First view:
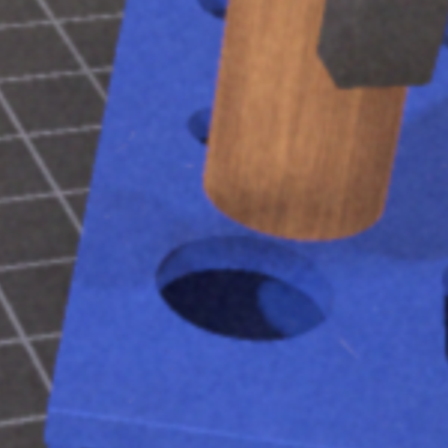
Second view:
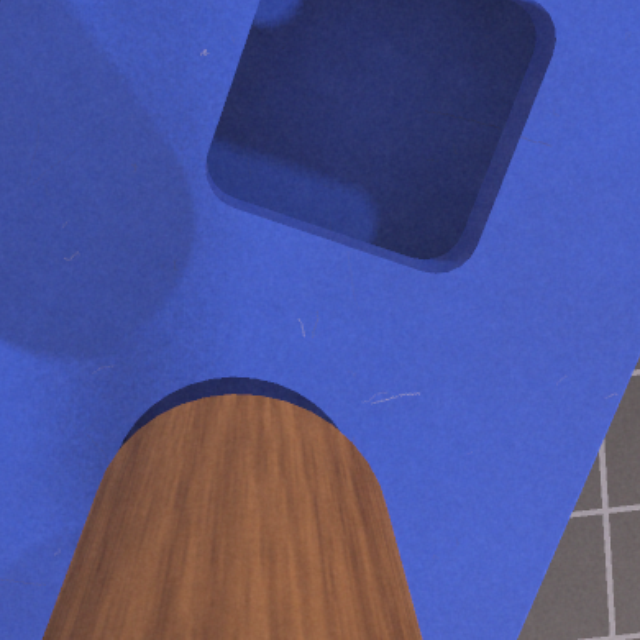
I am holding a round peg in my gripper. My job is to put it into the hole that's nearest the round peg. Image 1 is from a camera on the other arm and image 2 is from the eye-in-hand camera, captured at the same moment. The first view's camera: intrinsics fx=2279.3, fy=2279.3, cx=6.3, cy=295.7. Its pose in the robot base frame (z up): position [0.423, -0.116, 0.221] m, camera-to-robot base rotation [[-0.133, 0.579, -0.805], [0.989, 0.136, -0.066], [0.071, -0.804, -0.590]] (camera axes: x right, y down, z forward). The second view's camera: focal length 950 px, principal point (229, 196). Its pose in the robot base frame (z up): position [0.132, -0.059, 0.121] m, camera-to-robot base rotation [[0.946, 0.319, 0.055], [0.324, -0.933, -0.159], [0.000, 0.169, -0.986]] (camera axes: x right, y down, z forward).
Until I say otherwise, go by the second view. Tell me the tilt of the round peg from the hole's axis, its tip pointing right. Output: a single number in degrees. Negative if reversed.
+2

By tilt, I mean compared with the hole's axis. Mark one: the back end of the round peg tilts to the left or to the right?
left

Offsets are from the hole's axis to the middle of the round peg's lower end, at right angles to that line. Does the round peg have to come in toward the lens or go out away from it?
out

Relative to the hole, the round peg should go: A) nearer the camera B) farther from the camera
B

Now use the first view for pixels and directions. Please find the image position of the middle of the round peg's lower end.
(293, 190)

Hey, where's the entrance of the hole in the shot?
(244, 286)

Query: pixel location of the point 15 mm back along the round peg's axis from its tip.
(309, 99)

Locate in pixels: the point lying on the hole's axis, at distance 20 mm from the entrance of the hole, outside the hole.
(263, 172)

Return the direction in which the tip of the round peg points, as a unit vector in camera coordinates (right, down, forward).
[-0.07, 0.82, 0.56]

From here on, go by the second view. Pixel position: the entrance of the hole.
(234, 496)

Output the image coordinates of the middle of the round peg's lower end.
(239, 537)

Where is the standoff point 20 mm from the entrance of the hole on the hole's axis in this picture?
(235, 609)

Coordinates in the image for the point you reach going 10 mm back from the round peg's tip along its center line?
(236, 604)

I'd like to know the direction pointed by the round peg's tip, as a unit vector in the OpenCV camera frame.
[0.03, -0.16, 0.99]

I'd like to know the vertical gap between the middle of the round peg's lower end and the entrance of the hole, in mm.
16.9

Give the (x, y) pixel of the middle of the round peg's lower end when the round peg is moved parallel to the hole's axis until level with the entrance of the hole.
(237, 452)

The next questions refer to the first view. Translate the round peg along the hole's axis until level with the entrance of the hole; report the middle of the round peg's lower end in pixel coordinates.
(277, 286)

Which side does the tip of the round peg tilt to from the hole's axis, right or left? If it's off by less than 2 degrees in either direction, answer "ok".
ok
